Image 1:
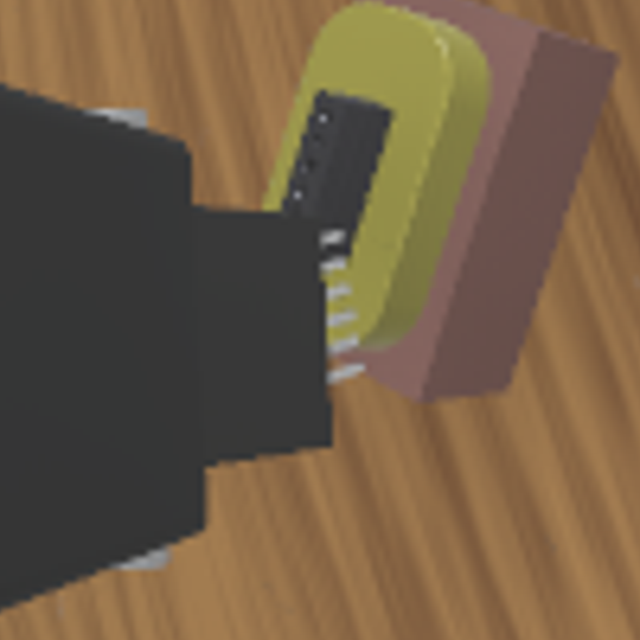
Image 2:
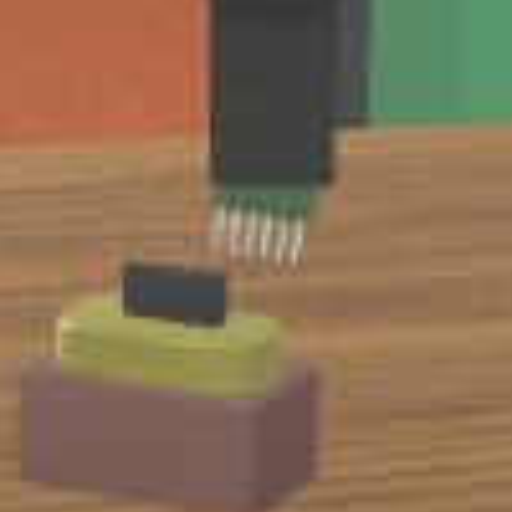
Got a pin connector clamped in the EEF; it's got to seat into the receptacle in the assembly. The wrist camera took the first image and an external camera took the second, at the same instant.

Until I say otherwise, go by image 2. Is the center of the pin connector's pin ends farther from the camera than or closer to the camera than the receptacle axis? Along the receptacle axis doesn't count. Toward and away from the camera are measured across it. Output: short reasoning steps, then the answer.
Image 2: leading end at (254, 253), receptacle at (175, 269)
Image 1: leading end at (349, 302), receptacle at (306, 177)
Let g be the gap along the axis, d the offset away from image 2's camera, and s the offset to the right in image 2
s ≈ 12.6 mm
In image 2 it looks 2.8 mm out along the axis: 0.96 g + 0.28 d = 2.8
In image 1 it looks -5.1 mm out along the axis: 0.64 g - 0.76 d - 0.14 s = -5.1
Solving: g = 1.3 mm, d = 5.5 mm
Answer: farther

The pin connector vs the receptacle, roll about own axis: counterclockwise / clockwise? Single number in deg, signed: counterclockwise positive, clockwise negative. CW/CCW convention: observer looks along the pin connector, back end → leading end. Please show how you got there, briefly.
Across its leading end, its midline runs from (213, 245) to (295, 260)
Matched to the receptacle, that would run from (217, 240) to (291, 265)
So it's rolled about 25° counterclockwise
Answer: 25

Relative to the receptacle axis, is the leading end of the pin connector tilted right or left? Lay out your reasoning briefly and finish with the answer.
Leading end at (254, 253)
10 mm back along its center line: (265, 195)
If it were straight, that would be at (255, 193)
The difference has a component of 10.6 px right
At about 6.25 px/mm, that's 10.6 / 6.25 = 1.7 mm
Its back end leans asin(1.7 / 10) = 10° that way, so its leading end points left
Answer: left

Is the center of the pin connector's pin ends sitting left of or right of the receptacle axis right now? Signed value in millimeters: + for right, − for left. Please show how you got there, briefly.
Leading end at (254, 253), receptacle at (175, 269)
Gap along the axis ≈ 1.3 mm
Pushed straight in, it lands at (254, 261)
Its miss has a component of 79.0 px right
Scale that way ≈ 6.25 px/mm
Offset = 79.0 / 6.25 = 12.6 mm
Answer: 12.6
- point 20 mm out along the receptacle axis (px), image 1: (166, 163)
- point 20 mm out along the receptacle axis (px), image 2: (176, 148)
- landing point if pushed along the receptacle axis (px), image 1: (357, 301)

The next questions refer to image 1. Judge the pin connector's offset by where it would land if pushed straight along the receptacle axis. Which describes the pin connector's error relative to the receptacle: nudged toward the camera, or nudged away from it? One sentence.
It's nudged toward the camera.

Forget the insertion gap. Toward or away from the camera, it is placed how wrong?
Too much toward the camera
